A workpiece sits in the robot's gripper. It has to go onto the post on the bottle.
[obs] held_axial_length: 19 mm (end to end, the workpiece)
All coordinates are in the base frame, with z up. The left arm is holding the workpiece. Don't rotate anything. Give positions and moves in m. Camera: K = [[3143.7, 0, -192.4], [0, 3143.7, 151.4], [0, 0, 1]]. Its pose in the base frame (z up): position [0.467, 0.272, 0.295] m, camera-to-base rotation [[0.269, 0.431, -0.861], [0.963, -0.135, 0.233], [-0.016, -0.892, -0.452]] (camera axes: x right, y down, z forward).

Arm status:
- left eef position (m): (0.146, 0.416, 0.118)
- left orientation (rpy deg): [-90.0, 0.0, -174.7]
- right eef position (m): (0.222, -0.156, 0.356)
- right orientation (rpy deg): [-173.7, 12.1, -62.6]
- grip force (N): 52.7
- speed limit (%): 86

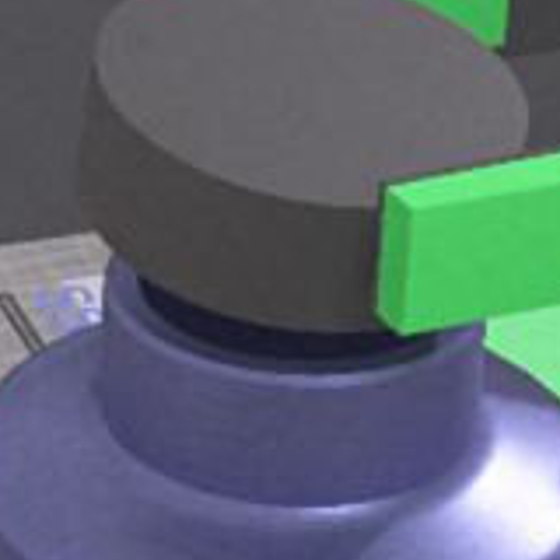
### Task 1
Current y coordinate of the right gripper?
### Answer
-0.156 m

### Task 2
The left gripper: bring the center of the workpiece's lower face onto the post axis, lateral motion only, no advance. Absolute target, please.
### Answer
(0.147, 0.418, 0.118)

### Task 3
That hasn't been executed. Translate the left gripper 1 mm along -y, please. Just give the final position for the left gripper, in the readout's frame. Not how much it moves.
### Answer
(0.146, 0.415, 0.118)
